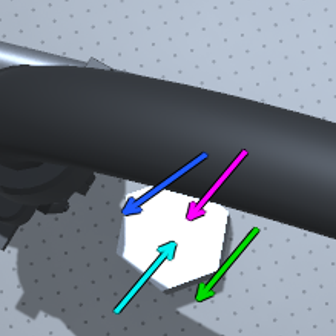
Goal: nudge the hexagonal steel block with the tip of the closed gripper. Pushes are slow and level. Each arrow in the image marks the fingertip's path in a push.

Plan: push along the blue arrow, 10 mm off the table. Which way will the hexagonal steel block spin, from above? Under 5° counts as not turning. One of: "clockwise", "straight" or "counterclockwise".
counterclockwise

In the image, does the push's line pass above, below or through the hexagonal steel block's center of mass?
Above it

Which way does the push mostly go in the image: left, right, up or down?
left

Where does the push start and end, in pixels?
From (204, 155) to (125, 211)
